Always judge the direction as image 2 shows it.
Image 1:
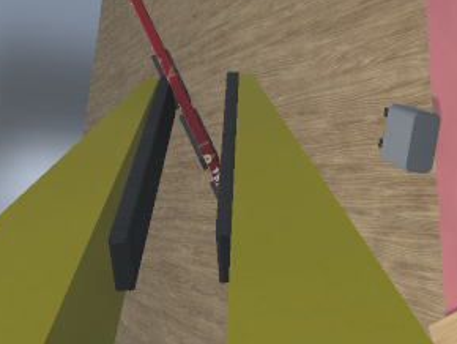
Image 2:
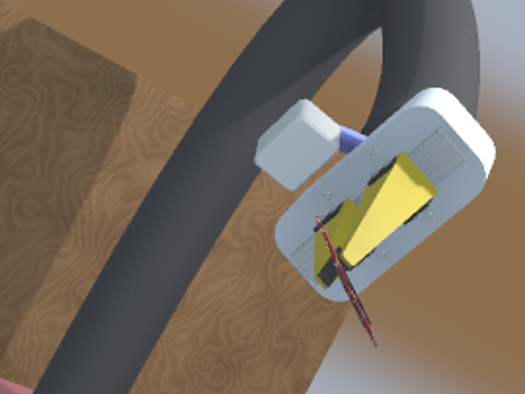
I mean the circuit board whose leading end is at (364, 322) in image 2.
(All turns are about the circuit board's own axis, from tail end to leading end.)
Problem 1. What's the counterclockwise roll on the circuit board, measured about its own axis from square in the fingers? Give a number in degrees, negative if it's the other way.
-25
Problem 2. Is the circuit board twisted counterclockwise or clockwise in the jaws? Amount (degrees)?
25 degrees clockwise
